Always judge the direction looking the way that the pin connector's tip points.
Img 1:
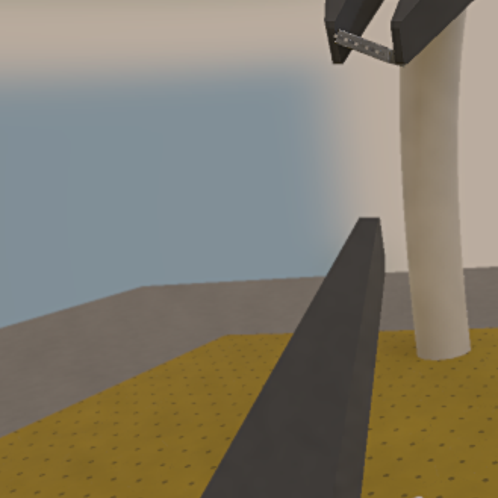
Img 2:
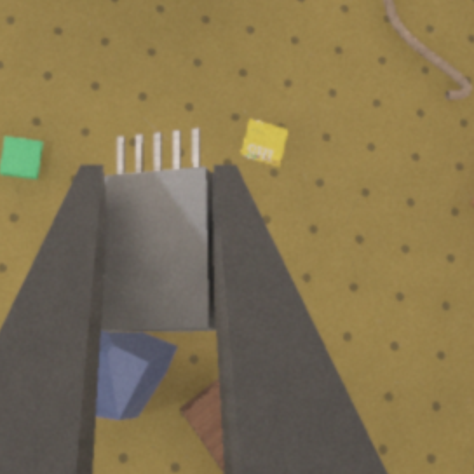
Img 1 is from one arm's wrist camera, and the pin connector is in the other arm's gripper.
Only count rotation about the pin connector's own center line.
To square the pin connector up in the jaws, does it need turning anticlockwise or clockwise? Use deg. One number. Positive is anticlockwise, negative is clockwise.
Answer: -20
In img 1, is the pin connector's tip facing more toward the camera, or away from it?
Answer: toward
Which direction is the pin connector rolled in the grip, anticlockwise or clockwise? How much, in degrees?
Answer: anticlockwise, 20 degrees
